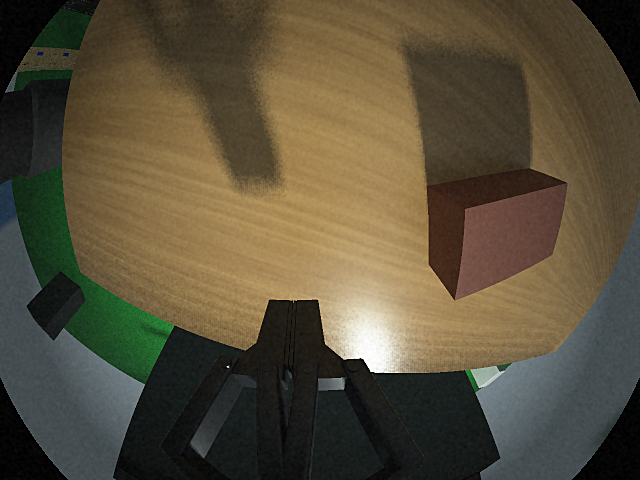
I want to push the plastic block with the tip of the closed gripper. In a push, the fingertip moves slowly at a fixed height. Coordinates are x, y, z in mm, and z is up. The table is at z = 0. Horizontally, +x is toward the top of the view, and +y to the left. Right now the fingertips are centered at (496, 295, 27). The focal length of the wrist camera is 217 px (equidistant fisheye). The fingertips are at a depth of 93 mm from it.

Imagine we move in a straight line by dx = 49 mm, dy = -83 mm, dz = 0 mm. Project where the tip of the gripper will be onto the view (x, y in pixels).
(486, 209)

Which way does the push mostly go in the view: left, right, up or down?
right

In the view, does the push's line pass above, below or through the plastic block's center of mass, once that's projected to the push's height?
Above it

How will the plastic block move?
It slides, and turns clockwise by about 20° (seen from above).

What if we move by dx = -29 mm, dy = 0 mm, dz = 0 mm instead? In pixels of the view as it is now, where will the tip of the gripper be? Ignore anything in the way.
(298, 345)
